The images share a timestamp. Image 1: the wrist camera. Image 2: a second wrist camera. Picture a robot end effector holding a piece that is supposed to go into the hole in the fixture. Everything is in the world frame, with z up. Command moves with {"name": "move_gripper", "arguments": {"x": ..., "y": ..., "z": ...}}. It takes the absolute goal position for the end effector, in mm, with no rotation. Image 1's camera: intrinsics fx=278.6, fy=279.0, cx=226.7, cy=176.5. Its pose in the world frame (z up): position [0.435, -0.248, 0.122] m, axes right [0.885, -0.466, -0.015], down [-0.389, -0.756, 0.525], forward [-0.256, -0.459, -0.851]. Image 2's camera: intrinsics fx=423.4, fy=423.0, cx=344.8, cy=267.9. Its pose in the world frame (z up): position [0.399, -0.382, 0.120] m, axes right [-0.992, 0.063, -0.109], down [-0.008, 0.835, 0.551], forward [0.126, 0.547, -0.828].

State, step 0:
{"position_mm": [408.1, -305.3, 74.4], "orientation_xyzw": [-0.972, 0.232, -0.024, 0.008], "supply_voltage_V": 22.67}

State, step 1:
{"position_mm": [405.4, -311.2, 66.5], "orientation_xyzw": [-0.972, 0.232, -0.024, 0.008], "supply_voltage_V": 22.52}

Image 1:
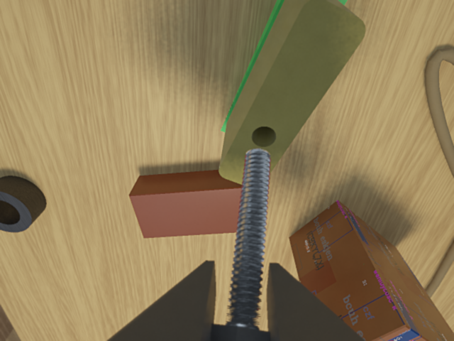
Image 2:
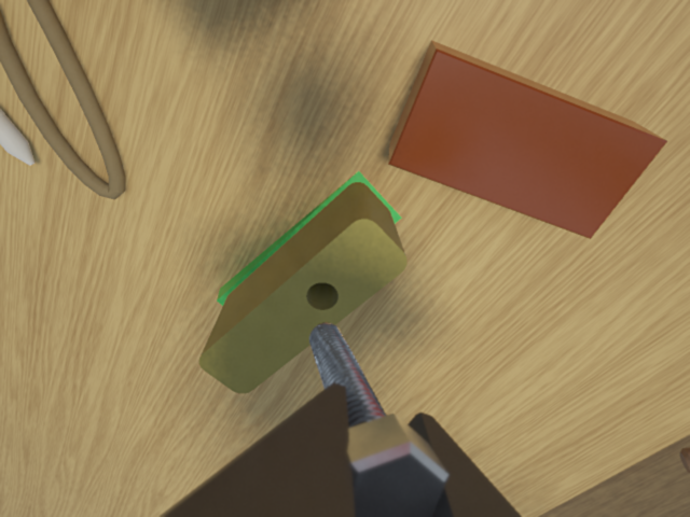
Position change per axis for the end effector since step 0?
[-2.7, -5.9, -7.9]
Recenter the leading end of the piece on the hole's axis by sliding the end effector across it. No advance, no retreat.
{"name": "move_gripper", "arguments": {"x": 406.4, "y": -315.0, "z": 66.2}}
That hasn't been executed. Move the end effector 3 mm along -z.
{"name": "move_gripper", "arguments": {"x": 405.4, "y": -311.2, "z": 63.5}}
